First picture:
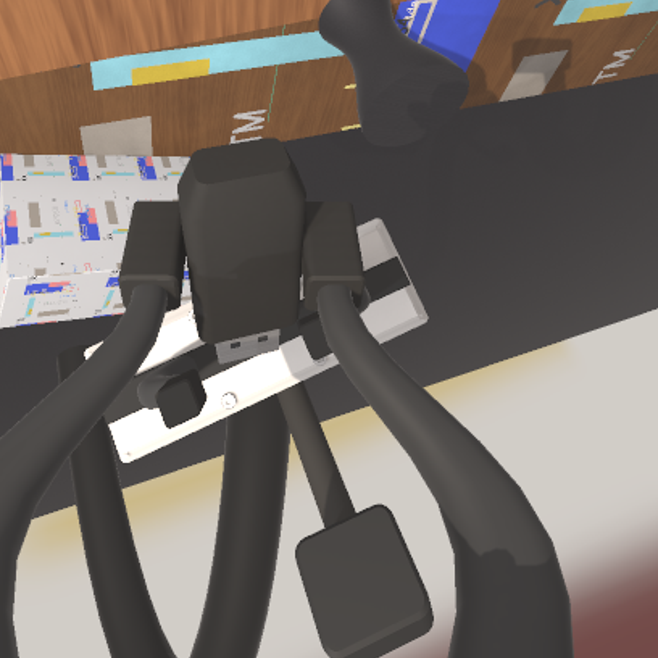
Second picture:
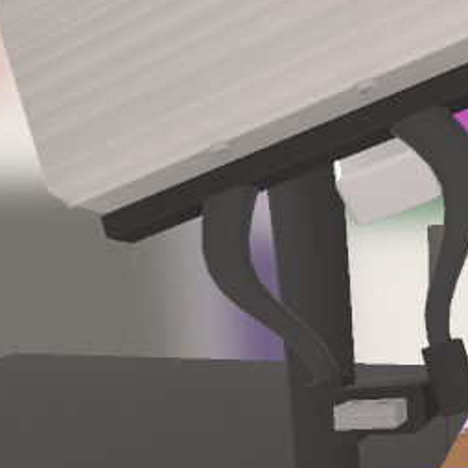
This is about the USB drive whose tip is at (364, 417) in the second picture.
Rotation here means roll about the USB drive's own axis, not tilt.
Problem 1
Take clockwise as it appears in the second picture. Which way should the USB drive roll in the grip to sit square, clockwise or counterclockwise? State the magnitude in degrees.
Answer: 14° counterclockwise

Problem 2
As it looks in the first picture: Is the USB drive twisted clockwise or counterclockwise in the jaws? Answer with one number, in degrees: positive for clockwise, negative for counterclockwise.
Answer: -14

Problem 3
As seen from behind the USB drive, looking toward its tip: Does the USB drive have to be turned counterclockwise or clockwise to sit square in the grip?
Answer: Clockwise

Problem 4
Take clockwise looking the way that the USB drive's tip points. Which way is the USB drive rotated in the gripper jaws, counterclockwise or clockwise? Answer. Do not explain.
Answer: Counterclockwise
